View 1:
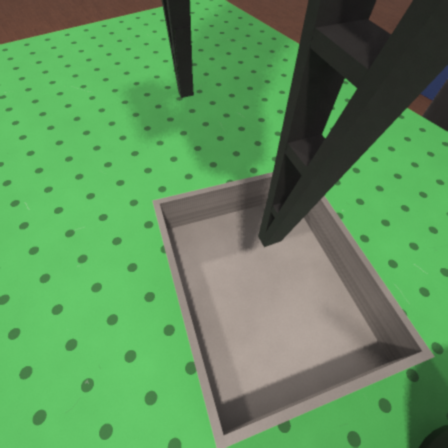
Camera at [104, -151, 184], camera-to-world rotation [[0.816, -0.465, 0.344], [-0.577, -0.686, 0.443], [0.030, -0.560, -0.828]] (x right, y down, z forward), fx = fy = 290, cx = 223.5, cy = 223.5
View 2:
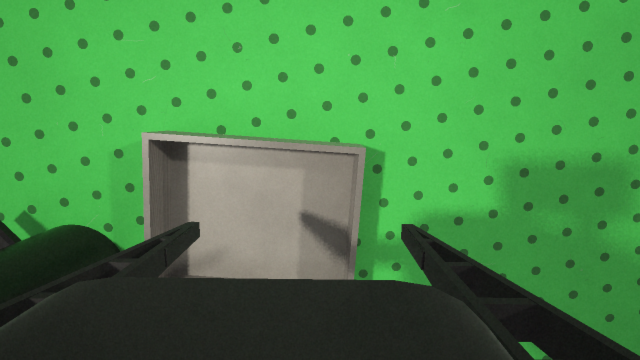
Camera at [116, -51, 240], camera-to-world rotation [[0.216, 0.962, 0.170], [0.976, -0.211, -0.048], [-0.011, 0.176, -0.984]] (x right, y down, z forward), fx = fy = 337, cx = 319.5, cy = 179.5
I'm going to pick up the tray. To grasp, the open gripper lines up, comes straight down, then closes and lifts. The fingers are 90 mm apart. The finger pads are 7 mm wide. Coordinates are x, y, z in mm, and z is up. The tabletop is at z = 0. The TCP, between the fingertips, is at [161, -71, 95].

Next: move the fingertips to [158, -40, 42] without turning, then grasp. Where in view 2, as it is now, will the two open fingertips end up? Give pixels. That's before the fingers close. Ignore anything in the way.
[280, 184] and [431, 185]

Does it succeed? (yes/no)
no
